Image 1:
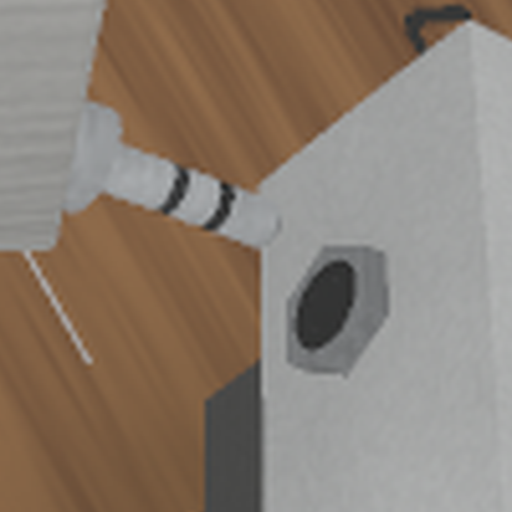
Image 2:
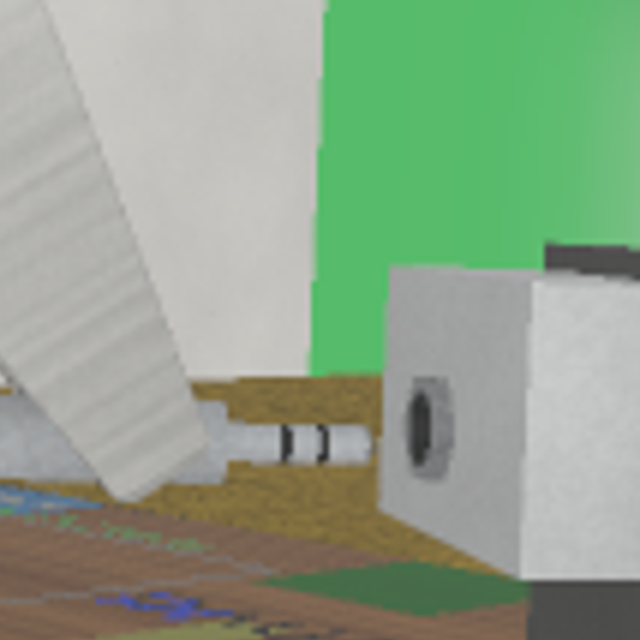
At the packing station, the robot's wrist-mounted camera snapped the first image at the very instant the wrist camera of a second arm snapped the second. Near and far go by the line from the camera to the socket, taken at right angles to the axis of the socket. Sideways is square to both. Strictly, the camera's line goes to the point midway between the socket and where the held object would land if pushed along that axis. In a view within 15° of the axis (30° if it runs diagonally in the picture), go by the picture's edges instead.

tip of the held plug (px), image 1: [271, 227]
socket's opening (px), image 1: [325, 305]
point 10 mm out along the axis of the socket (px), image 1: [196, 256]
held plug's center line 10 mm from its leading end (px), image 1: [144, 179]
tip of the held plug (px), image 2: [369, 445]
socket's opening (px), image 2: [419, 428]
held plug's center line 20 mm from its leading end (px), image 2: [155, 440]
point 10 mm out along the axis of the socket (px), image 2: [310, 425]
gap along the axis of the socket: 2.5 mm
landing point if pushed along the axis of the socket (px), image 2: [395, 446]
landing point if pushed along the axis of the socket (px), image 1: [302, 239]
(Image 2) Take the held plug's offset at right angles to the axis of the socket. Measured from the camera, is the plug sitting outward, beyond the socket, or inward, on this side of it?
Outward
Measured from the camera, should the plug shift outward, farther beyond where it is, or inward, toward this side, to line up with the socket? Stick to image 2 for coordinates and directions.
Inward
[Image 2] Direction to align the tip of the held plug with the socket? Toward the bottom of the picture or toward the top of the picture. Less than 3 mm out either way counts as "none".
none
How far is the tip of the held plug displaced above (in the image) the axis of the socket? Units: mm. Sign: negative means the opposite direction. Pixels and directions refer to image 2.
-1.6
